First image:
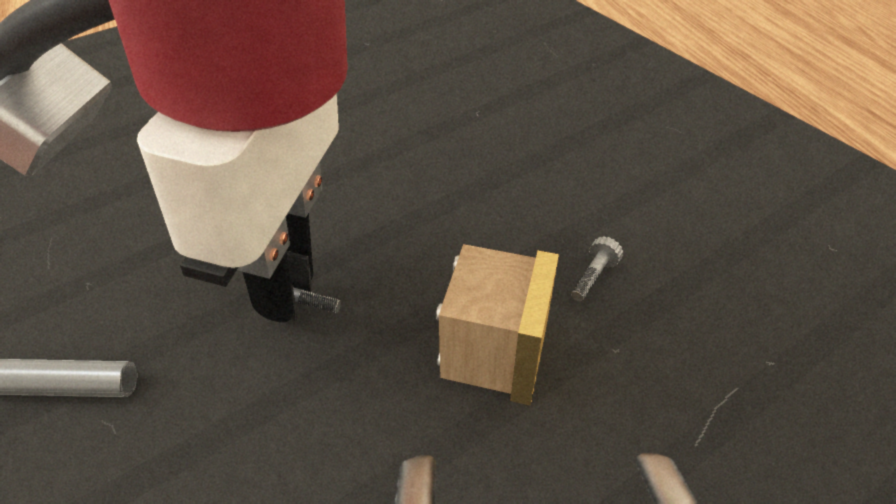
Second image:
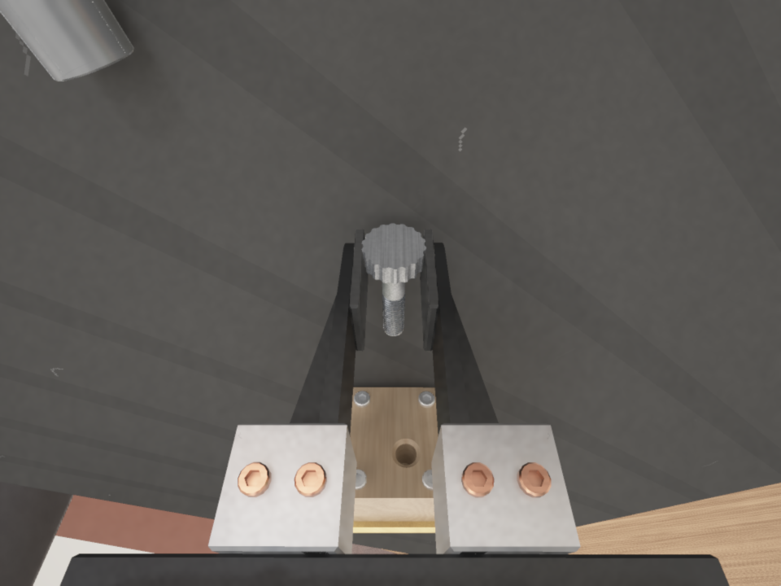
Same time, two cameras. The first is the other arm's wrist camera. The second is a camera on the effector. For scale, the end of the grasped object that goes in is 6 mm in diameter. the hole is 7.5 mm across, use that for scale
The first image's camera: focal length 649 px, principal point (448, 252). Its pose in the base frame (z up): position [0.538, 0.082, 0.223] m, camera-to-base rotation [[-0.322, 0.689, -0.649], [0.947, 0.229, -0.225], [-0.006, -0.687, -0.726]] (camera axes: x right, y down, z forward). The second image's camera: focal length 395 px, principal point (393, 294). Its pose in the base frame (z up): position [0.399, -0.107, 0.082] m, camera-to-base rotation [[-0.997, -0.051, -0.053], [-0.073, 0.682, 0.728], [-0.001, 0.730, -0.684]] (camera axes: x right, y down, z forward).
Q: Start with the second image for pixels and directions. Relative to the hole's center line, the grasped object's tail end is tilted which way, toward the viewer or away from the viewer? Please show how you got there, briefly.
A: Tip at (393, 328)
30 mm back along its center line: (393, 255)
If it were straight, that would be at (394, 248)
The difference has a component of 7.4 px toward the viewer
At about 2.84 px/mm, that's 7.4 / 2.84 = 2.6 mm
Its tail end leans asin(2.6 / 30) = 5° that way, so its tip points away from the viewer
Answer: Toward
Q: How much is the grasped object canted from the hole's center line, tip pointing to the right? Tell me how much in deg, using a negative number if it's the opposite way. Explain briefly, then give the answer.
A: Tip at (393, 328)
30 mm back along its center line: (393, 255)
If it were straight, that would be at (394, 248)
The difference has a component of 0.2 px to the left
At about 4.32 px/mm, that's 0.2 / 4.32 = 0.0 mm
Its tail end leans asin(0.0 / 30) = 0° that way
Answer: 0
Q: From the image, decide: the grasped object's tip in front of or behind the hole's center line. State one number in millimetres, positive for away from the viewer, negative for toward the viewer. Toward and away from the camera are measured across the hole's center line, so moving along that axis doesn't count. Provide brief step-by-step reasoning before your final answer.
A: The second image: tip at (393, 328), hole at (406, 452)
The first image: tip at (338, 306), hole at (454, 294)
Let g be the gap along the axis, d the offset away from the second image's camera, and s the offset to the right in the second image
s ≈ -5.6 mm
In the second image it looks 33.0 mm out along the axis: 0.36 g + 0.93 d + 0.05 s = 33.0
In the first image it looks 46.4 mm out along the axis: 0.99 g - 0.13 d - 0.09 s = 46.4
Solving: g = 48.6 mm, d = 17.0 mm
Answer: 17.0
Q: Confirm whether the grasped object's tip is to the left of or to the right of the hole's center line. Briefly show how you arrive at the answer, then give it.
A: Tip at (393, 328), hole at (406, 452)
Gap along the axis ≈ 48.6 mm
Pushed straight in, it lands at (392, 407)
Its miss has a component of 15.4 px to the left
Scale that way ≈ 2.75 px/mm
Offset = 15.4 / 2.75 = 5.6 mm
Answer: Left
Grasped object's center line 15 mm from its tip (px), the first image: (304, 297)
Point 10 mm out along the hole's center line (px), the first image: (429, 289)
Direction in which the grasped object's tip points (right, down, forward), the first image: [0.96, 0.24, -0.11]
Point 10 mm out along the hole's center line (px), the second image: (407, 440)
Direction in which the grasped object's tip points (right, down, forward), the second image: [0.00, 0.62, 0.79]
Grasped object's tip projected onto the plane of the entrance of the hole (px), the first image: (451, 330)
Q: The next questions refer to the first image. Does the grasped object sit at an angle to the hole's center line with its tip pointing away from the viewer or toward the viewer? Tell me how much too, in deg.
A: Away, 4°
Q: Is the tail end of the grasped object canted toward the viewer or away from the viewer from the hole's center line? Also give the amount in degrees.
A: Toward, 4°
